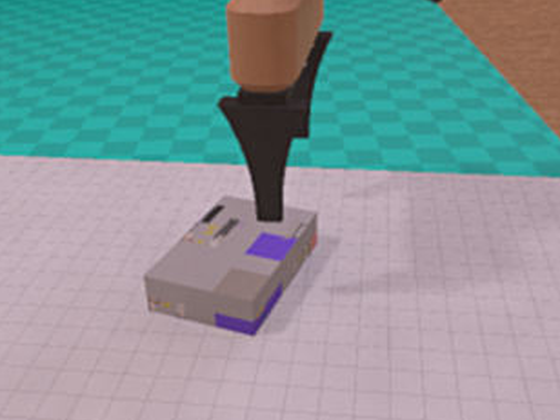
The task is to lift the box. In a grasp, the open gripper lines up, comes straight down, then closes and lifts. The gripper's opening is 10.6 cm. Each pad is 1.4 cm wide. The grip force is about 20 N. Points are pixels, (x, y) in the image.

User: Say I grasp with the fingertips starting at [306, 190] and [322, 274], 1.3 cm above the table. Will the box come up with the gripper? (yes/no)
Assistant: no
